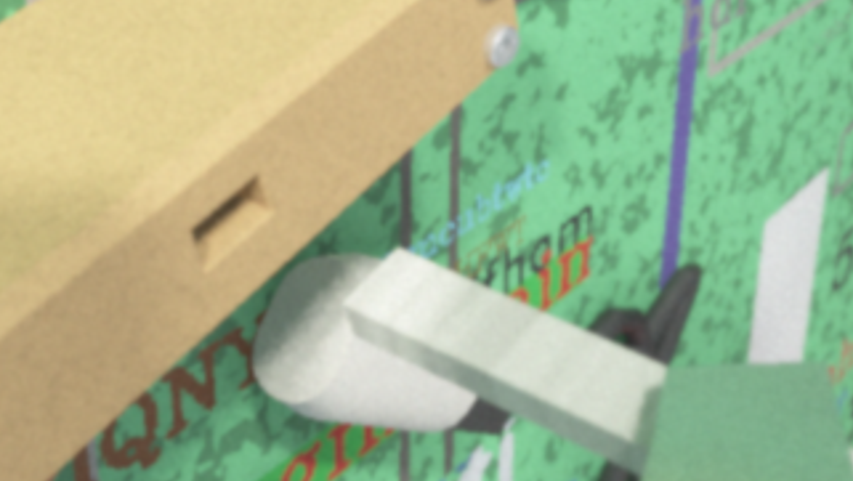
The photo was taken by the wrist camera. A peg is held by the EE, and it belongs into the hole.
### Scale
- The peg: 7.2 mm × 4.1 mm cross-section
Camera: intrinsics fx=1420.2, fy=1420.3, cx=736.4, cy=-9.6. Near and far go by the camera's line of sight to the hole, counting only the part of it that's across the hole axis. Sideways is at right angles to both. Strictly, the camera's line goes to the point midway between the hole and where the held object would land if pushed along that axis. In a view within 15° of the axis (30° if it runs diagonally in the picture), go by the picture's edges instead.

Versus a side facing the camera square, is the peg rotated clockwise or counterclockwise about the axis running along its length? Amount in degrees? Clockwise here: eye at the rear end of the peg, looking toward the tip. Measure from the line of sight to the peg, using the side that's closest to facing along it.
30.9° clockwise

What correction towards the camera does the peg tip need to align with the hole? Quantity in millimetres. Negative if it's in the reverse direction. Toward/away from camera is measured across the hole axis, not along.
6.0

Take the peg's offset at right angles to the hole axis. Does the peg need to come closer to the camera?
Yes.

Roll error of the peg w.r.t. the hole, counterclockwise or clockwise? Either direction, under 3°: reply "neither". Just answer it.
neither

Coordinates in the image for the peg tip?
(373, 290)

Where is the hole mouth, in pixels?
(233, 221)

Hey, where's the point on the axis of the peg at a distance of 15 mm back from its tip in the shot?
(509, 353)

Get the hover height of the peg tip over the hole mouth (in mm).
12.3

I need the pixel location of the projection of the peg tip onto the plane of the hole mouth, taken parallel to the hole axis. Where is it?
(271, 241)
